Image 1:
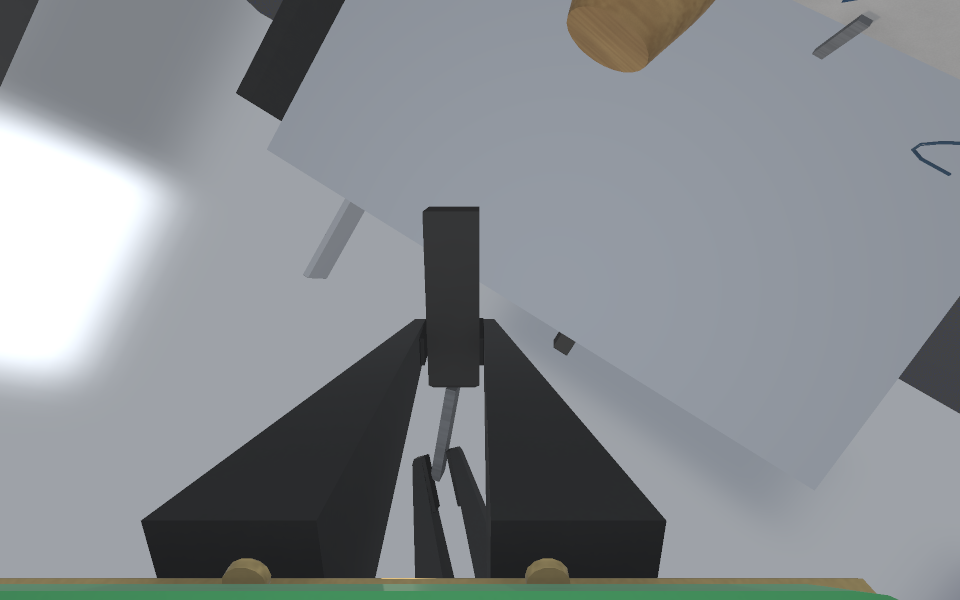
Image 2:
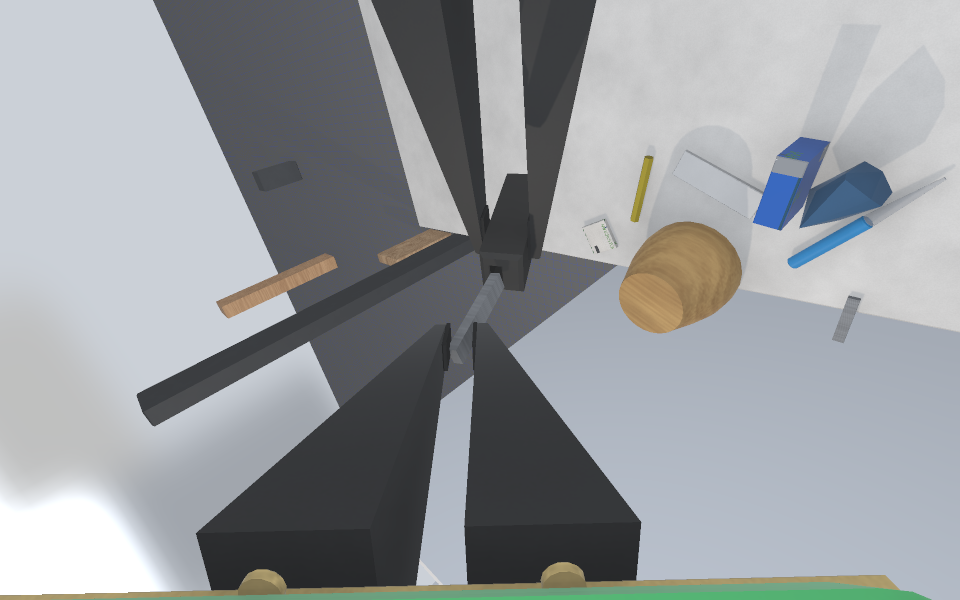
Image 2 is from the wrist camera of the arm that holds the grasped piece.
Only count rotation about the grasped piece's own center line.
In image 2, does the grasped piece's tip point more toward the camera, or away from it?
Away
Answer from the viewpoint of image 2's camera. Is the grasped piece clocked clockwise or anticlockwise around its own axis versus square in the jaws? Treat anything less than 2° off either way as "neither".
Anticlockwise
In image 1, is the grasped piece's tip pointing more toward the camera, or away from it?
Toward
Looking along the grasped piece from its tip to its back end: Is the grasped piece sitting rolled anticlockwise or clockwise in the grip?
Clockwise
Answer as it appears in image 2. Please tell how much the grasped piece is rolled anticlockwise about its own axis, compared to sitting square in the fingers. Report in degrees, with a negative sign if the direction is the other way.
17
